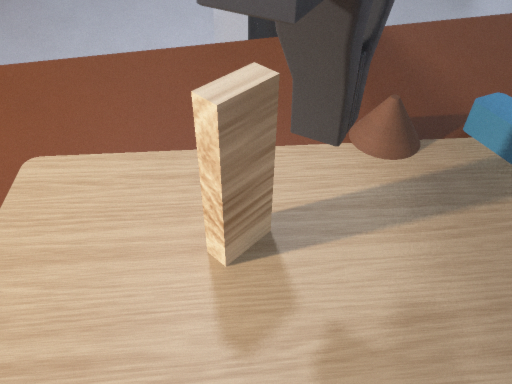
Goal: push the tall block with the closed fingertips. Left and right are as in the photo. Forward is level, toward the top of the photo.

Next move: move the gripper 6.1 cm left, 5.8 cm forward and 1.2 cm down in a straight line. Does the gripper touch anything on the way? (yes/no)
yes
